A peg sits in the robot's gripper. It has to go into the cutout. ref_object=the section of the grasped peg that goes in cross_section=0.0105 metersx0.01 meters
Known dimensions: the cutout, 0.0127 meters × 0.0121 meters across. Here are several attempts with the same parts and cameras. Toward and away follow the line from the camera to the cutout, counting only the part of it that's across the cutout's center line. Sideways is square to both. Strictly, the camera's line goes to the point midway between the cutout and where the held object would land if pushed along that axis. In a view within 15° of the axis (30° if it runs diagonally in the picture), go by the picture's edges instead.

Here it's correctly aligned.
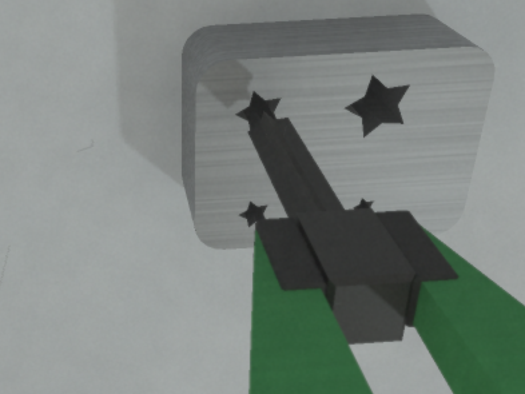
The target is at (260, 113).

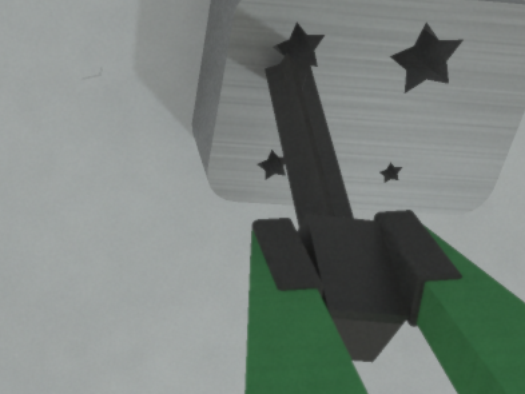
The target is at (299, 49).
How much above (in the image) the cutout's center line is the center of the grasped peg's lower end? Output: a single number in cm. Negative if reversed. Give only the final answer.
-0.43

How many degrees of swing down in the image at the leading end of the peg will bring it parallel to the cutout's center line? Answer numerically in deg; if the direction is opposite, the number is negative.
17.6

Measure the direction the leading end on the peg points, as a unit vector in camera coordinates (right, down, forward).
[-0.02, -0.76, 0.65]

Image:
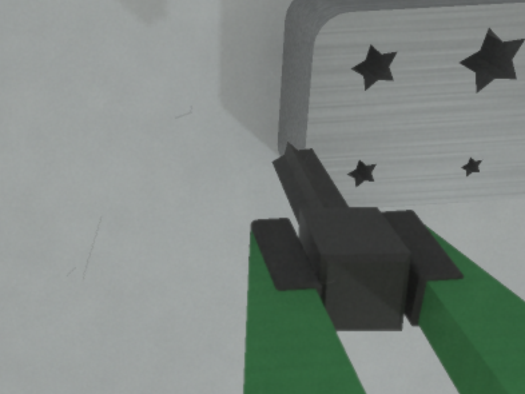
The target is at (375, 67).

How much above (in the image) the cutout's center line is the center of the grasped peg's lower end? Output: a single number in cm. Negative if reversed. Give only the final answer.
-1.88

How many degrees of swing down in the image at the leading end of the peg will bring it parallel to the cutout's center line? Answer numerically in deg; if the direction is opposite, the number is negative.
-6.5

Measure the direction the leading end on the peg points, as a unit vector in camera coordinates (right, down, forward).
[0.05, -0.38, 0.92]

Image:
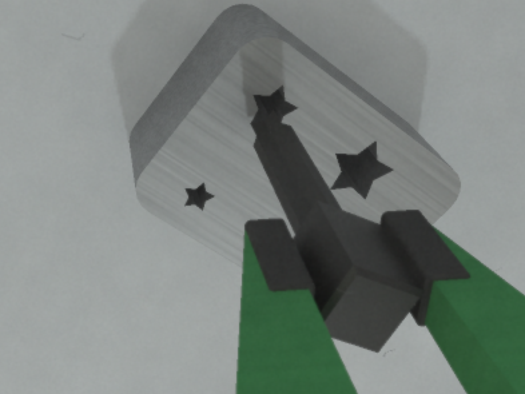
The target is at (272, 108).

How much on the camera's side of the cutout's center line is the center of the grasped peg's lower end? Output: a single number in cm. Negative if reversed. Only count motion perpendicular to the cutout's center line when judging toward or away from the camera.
-0.18

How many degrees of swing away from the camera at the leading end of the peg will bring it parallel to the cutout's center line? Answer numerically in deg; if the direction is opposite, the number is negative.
0.0

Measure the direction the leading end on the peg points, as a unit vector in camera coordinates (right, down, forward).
[-0.06, -0.52, 0.85]

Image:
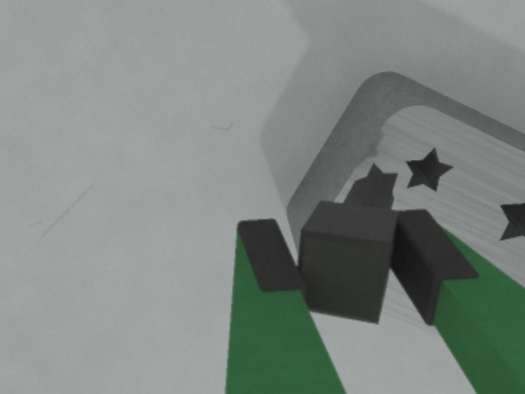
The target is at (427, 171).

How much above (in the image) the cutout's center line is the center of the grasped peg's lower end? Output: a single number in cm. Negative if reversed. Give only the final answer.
-0.06

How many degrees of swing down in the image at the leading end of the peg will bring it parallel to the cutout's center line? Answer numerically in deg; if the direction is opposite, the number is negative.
-10.1

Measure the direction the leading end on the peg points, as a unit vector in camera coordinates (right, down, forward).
[0.38, -0.27, 0.89]

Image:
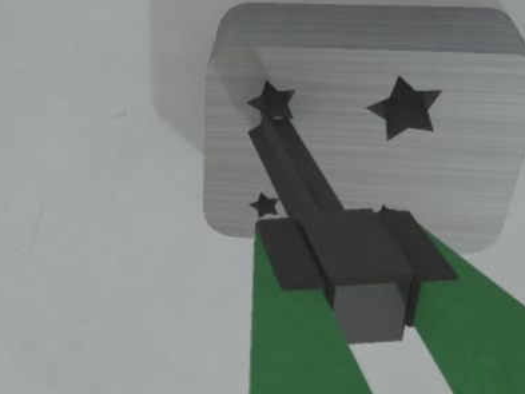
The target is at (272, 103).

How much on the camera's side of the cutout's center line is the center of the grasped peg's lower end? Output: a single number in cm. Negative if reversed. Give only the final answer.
-0.54

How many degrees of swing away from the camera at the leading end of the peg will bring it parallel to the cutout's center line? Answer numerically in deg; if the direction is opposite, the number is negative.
-4.5

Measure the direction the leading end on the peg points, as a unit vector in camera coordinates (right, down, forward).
[-0.06, -0.52, 0.85]

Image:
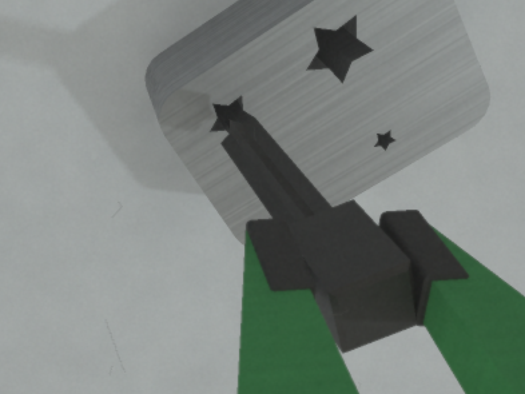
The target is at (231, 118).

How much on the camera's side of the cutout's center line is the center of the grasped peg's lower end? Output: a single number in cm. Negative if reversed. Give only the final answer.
-0.01

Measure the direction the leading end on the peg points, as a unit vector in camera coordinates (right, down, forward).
[-0.18, -0.50, 0.85]

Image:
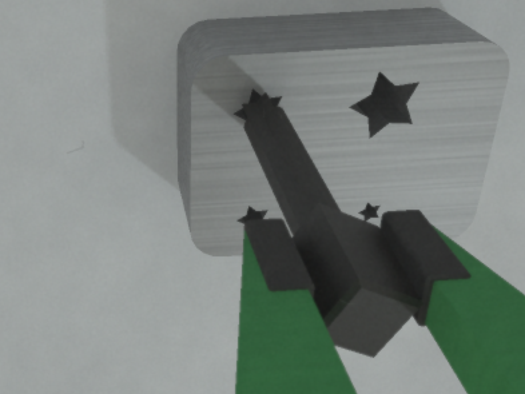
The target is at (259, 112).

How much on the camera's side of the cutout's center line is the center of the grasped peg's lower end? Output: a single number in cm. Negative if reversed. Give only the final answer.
0.03

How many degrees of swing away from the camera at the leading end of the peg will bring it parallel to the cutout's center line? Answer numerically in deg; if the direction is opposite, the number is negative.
6.0

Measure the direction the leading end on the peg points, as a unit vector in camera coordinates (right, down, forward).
[-0.10, -0.60, 0.79]
